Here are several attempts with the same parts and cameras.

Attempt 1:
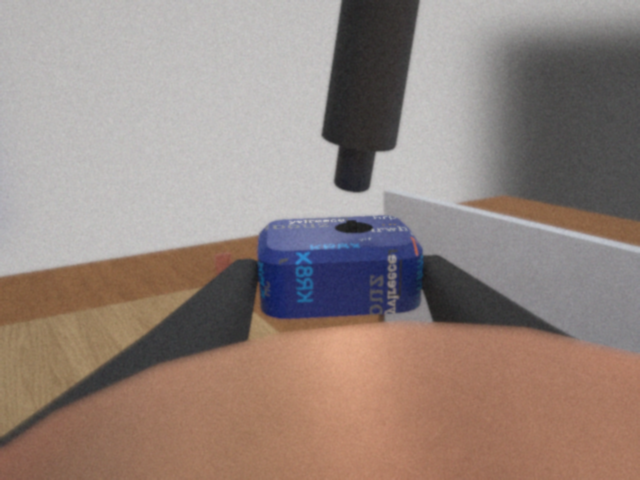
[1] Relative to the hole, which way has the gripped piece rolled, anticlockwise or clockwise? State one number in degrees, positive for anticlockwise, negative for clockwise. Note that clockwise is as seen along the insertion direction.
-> -15

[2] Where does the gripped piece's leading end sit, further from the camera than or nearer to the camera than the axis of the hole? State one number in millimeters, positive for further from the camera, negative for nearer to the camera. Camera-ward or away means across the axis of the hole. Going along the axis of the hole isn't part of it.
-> 4.1

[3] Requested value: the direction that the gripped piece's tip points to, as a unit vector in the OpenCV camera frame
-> [-0.12, 0.87, 0.48]

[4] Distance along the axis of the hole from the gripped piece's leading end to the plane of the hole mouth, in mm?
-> 10.1 mm

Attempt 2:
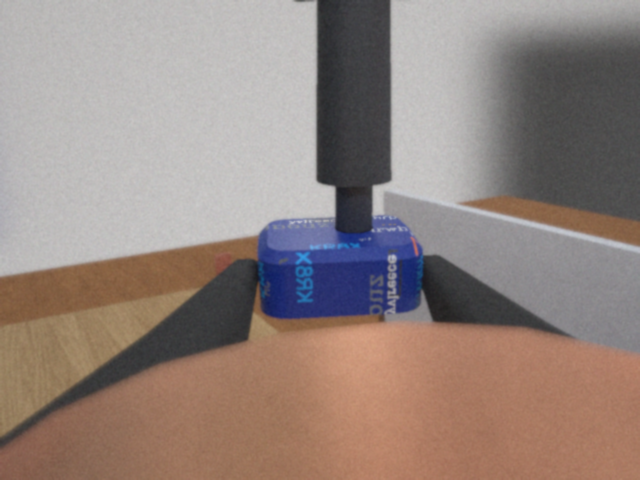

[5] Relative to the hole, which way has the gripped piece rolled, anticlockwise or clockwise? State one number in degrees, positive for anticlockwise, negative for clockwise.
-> 0

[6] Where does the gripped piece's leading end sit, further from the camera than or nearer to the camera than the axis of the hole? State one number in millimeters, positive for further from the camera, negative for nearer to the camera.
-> 0.0

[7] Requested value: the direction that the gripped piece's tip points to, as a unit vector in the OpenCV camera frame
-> [0.02, 0.94, 0.33]

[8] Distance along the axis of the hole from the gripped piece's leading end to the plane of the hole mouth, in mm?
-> 0.1 mm

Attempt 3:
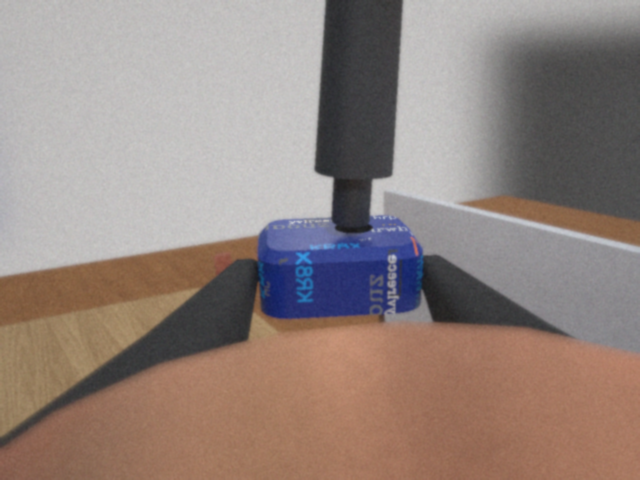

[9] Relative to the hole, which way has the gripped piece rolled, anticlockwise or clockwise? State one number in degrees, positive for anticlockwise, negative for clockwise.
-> 1

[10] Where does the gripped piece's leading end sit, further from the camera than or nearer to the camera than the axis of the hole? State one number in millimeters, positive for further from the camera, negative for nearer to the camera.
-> -5.7

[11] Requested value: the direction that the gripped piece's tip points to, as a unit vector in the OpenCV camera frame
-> [-0.05, 0.94, 0.32]

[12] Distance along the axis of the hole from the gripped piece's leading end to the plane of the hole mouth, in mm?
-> 3.3 mm

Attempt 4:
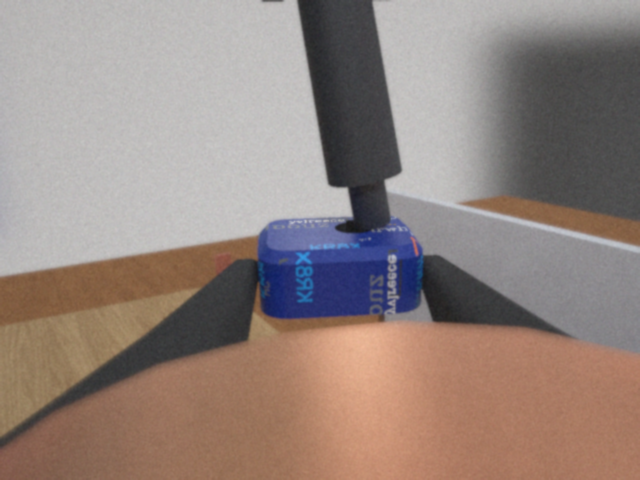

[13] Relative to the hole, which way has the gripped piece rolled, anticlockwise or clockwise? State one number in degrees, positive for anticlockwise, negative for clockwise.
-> 4

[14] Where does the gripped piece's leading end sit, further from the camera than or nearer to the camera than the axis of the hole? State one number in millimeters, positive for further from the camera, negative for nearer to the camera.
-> 0.7

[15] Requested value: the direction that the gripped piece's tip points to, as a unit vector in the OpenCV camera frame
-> [0.19, 0.92, 0.34]

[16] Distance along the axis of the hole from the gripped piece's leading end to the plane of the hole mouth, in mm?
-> 0.9 mm

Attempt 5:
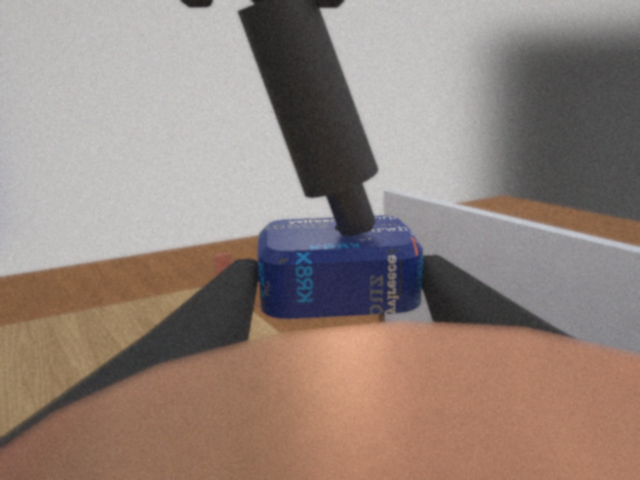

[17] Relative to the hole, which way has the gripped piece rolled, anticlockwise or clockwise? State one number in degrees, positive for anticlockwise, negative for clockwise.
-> -10

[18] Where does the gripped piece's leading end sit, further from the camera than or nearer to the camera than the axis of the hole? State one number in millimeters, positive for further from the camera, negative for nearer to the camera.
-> -5.7

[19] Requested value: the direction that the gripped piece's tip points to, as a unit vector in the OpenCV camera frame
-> [0.34, 0.87, 0.36]

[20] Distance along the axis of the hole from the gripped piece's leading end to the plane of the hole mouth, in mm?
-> 1.9 mm

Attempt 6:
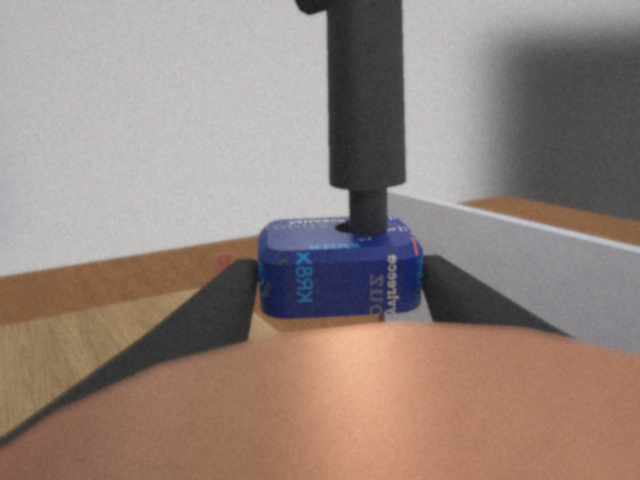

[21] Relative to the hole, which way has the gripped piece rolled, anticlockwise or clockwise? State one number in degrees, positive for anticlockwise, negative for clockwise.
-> 11

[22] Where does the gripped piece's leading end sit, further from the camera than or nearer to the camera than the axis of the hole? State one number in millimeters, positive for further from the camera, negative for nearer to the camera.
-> -3.2

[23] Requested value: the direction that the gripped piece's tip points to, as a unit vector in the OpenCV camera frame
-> [0.04, 0.94, 0.33]

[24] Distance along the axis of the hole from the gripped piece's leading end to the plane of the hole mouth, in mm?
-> 0.3 mm

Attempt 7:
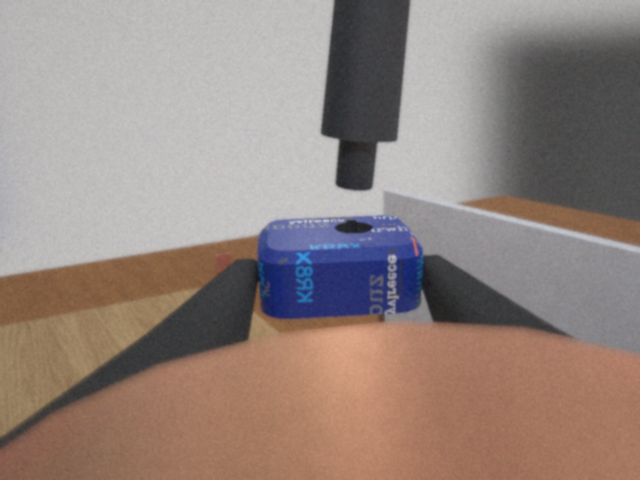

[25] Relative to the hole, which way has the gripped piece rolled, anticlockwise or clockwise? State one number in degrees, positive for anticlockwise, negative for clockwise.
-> 2

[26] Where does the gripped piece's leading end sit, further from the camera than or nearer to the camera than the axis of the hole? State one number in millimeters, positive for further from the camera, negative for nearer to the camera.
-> -0.1

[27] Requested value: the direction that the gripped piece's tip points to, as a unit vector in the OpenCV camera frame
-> [-0.08, 0.94, 0.32]

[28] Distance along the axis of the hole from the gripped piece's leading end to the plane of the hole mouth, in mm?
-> 10.9 mm

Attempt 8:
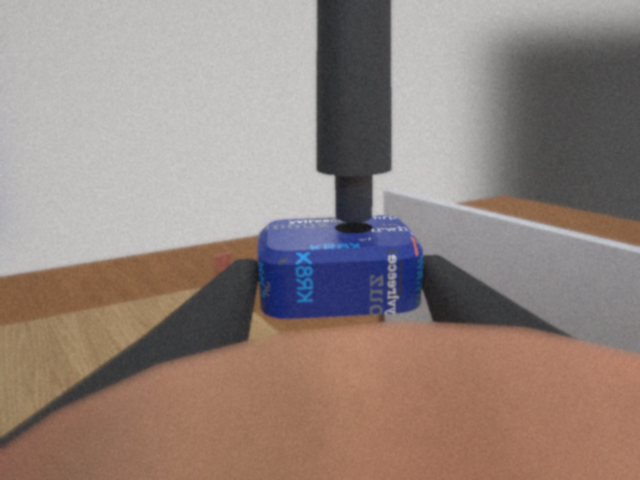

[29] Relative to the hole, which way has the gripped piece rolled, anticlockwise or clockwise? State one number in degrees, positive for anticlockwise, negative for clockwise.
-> 0

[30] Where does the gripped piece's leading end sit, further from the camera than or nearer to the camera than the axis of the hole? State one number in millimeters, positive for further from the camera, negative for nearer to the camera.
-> 0.0

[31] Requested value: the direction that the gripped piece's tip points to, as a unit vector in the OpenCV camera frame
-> [0.01, 0.94, 0.33]

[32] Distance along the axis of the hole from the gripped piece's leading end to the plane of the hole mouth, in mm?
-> 2.8 mm
